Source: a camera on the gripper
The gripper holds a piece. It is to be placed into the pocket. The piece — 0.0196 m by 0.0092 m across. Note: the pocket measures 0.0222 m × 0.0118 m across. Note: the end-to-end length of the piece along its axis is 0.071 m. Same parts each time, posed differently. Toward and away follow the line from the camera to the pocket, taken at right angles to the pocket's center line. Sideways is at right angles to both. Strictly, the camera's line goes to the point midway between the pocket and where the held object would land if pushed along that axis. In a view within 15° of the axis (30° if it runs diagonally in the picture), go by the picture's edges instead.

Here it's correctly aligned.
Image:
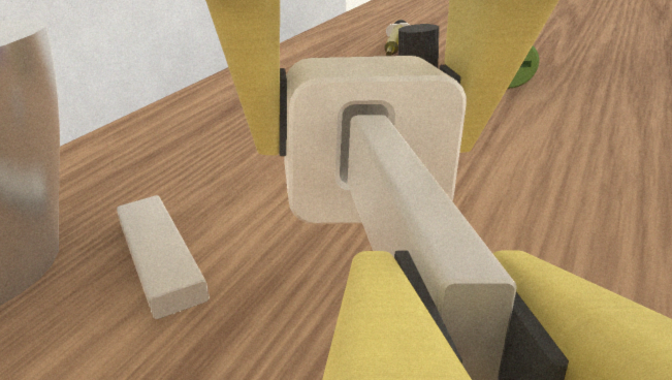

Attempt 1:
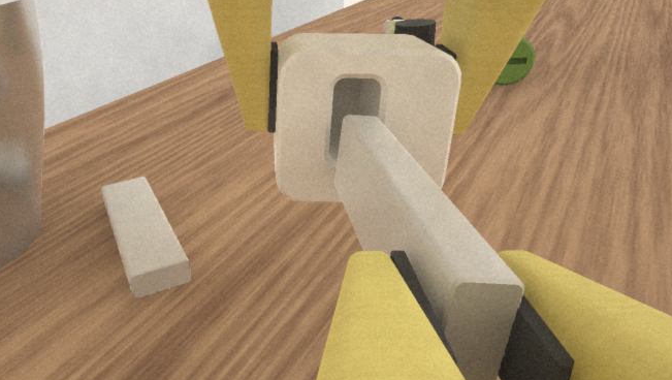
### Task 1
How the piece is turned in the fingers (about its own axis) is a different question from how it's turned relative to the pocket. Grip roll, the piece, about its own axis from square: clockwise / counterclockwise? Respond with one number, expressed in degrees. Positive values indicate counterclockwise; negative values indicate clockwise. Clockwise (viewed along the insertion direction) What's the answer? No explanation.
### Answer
-5

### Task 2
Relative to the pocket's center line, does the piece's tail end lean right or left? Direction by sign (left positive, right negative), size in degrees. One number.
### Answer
-2

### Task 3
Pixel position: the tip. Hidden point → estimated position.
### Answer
(355, 151)

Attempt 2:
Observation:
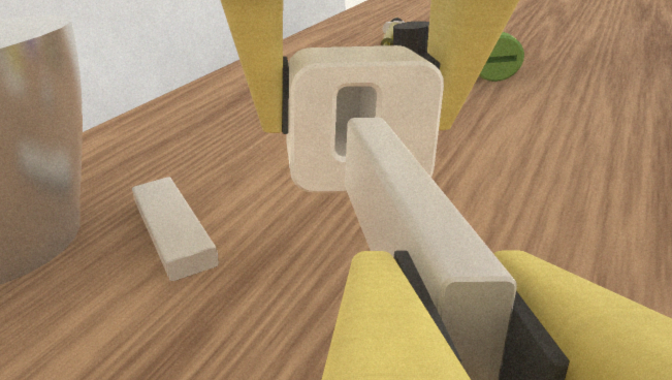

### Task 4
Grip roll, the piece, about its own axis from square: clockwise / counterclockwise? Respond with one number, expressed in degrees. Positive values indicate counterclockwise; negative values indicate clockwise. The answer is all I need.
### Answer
0

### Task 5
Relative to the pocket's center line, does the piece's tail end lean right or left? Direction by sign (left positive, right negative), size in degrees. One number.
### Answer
-1

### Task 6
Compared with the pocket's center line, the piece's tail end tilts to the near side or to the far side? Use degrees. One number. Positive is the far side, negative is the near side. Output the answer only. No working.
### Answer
0

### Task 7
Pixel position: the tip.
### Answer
(363, 154)

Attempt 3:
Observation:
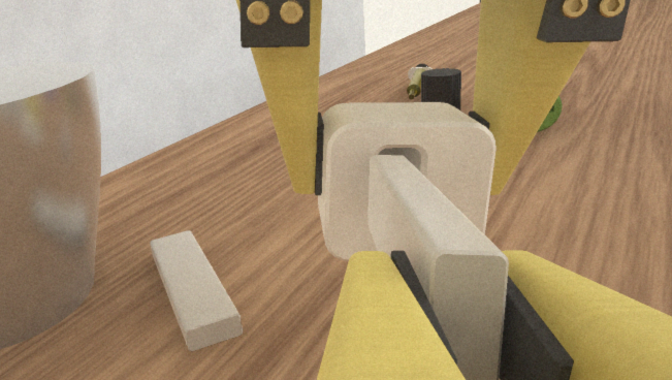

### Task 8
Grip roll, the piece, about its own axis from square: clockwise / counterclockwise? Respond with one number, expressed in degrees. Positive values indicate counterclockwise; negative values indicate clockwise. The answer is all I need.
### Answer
0

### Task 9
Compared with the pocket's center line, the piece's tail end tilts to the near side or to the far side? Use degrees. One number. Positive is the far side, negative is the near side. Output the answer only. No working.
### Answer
-8

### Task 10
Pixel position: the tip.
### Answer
(386, 192)

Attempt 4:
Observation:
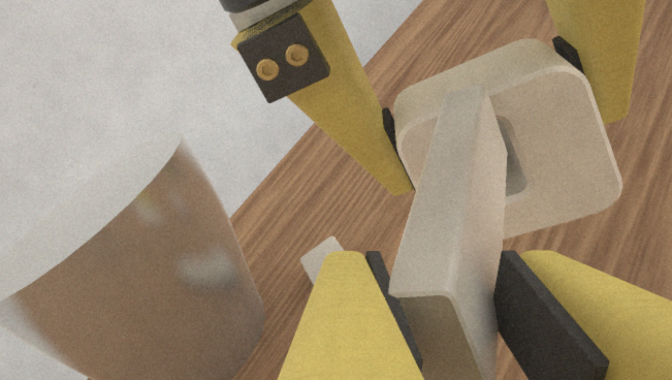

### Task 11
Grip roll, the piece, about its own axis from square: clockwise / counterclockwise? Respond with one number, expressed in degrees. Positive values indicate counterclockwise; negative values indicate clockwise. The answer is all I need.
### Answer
+26

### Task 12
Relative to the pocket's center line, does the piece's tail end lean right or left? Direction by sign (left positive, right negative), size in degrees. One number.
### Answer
+13

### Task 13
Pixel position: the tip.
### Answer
(475, 124)

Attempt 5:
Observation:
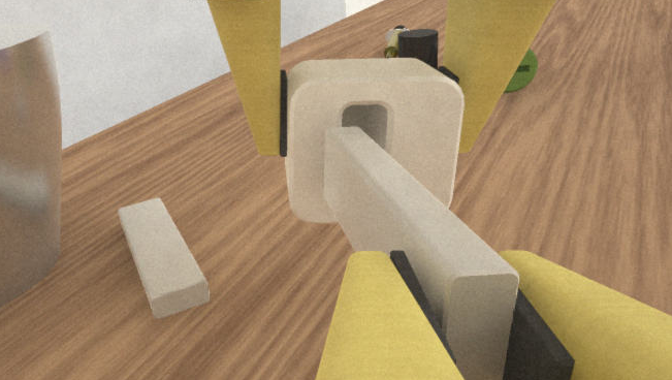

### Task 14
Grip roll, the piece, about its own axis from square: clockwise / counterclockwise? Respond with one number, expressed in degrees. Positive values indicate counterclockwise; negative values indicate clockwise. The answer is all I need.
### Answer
0

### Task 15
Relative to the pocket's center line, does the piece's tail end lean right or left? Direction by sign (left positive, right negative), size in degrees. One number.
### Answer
-6

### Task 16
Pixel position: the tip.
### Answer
(341, 163)

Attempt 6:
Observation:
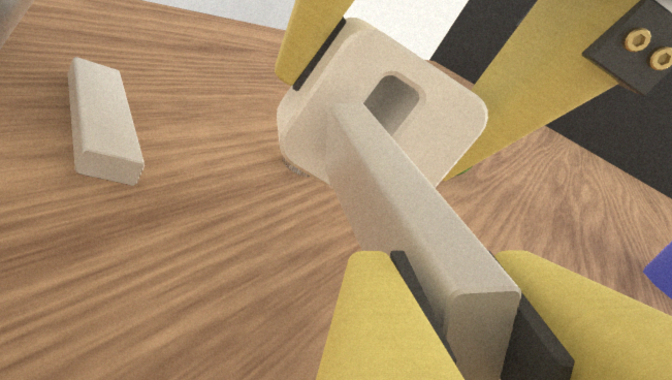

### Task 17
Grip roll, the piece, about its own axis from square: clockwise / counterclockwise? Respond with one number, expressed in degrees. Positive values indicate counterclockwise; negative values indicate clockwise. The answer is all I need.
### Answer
0

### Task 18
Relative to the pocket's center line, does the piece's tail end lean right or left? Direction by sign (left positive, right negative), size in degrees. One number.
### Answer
-3

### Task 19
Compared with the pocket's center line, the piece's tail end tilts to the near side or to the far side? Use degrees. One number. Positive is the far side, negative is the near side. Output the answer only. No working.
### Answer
+6

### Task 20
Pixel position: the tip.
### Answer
(344, 139)

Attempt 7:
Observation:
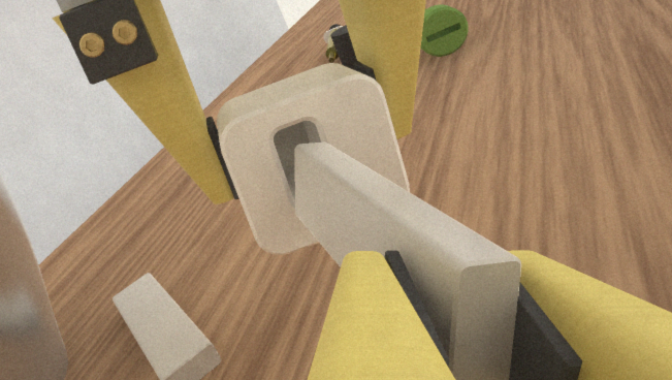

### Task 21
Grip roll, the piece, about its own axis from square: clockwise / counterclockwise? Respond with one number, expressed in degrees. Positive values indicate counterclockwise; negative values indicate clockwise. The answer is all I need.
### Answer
+1

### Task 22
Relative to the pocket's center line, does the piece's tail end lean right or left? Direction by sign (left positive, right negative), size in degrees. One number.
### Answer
-6

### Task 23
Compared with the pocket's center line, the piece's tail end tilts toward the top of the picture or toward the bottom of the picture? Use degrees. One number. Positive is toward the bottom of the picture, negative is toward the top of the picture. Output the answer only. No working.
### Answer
-2

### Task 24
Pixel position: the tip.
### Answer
(311, 179)
